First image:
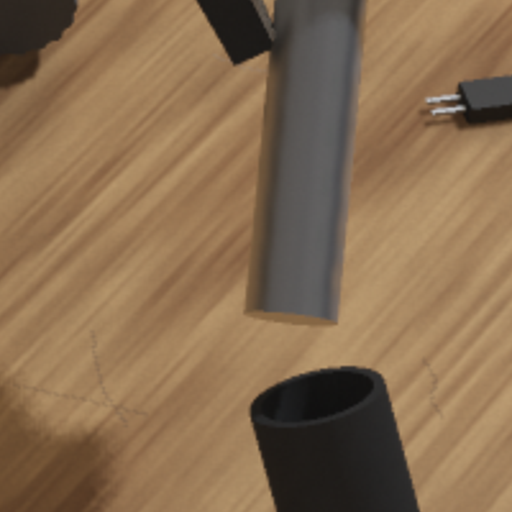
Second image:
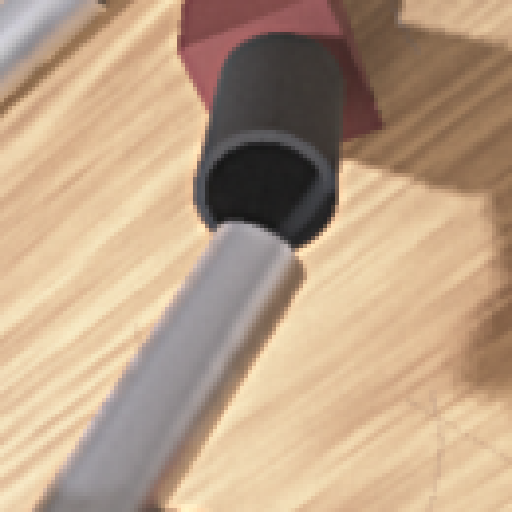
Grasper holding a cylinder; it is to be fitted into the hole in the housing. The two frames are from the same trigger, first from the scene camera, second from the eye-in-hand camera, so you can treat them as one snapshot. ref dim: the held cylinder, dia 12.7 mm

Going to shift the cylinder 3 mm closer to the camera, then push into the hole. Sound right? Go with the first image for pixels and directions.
Not yet. Swing the cylinder's tail end 20° left and 28° closer to the camera, pivoting on its tip. Then make that move, and push it straight in.
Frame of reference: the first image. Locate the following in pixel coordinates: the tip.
[290, 318]
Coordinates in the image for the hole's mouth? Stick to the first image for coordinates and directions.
[316, 396]
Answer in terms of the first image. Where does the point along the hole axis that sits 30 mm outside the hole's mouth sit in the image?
[261, 192]
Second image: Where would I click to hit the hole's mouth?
[264, 194]
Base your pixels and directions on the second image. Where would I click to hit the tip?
[260, 257]
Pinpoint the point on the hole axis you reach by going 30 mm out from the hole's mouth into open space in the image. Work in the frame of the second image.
[245, 319]
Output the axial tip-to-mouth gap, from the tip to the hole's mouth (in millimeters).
10
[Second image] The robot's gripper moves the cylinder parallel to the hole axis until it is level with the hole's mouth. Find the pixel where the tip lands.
[265, 217]
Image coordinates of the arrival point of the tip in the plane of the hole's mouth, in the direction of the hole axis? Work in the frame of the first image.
[309, 388]
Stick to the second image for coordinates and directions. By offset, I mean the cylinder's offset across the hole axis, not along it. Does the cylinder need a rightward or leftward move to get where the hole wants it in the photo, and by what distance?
Leftward, 1 mm
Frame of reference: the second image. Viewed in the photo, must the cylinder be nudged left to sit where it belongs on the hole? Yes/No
Yes
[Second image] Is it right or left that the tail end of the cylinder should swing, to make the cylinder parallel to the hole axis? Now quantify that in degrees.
21° right
